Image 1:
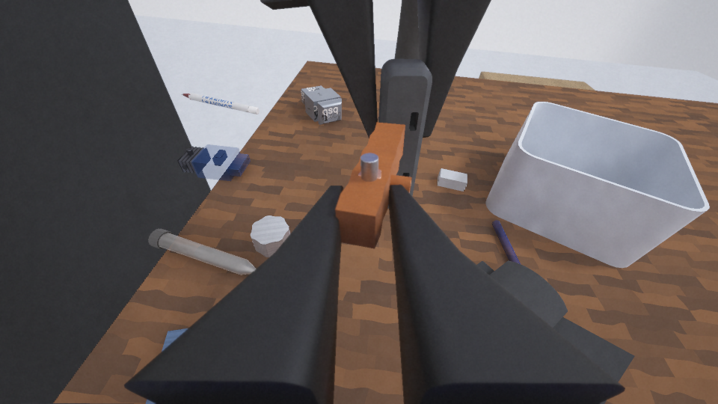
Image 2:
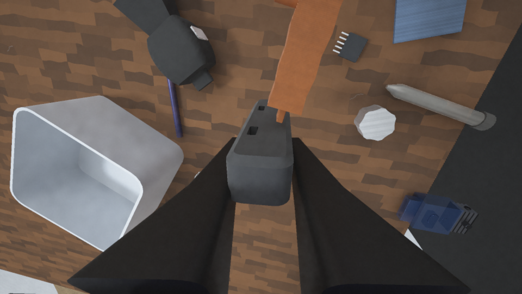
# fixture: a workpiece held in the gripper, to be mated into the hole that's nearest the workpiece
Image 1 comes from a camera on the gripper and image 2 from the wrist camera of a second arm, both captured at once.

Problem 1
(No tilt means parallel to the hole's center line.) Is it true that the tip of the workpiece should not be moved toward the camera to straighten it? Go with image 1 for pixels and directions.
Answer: No
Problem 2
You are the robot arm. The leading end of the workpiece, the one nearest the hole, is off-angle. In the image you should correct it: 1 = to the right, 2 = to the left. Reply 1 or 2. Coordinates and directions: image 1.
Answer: 2
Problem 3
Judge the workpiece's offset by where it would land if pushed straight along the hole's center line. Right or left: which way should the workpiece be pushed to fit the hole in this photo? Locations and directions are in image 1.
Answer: It should be pushed to the right.
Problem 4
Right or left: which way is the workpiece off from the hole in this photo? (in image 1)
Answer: It's off to the left.
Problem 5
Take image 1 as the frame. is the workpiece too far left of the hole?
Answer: yes
